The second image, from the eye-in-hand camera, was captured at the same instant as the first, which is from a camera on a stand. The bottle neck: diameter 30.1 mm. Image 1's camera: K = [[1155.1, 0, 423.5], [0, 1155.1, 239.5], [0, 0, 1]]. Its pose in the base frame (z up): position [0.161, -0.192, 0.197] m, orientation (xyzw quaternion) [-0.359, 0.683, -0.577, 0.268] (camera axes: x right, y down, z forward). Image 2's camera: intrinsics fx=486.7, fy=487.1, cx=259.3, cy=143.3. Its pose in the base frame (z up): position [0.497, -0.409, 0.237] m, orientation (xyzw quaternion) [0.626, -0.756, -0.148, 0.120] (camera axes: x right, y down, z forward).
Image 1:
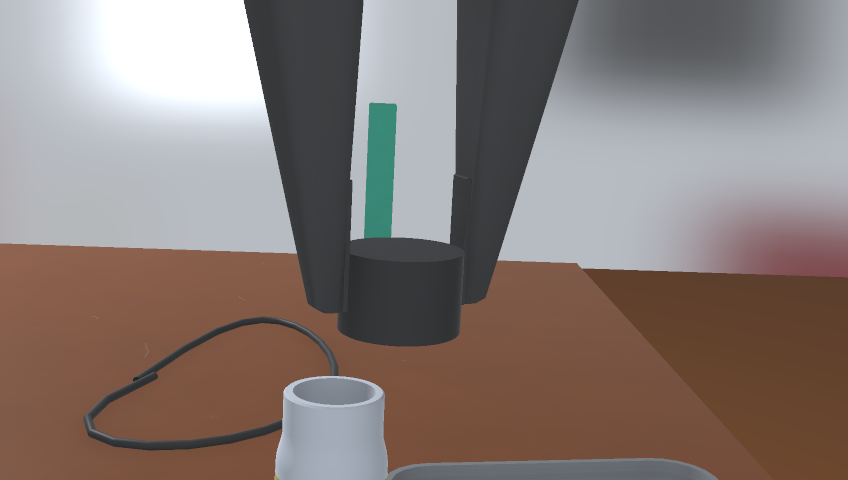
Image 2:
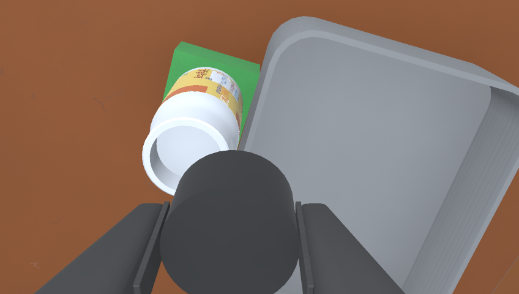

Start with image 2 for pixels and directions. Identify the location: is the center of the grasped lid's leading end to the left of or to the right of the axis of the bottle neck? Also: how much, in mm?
18.1 mm right
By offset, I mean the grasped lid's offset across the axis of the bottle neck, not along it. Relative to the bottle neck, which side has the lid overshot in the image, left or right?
Right
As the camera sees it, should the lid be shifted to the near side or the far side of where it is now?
the near side
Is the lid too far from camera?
Yes
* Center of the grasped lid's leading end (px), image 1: (398, 329)
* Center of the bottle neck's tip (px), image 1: (334, 391)
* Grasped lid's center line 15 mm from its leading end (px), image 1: (400, 280)
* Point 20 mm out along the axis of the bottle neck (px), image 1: (336, 326)
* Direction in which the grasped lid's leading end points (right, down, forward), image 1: [-0.05, 0.98, 0.19]
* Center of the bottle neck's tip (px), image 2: (186, 159)
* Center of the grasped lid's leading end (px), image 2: (234, 204)
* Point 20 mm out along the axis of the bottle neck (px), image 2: (176, 186)
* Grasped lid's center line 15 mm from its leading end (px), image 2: (231, 230)
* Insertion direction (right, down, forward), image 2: [0.00, -0.37, 0.93]
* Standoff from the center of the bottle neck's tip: 19.3 mm
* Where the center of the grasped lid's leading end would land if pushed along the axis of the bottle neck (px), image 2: (237, 176)
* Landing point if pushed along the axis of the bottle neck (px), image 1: (395, 391)
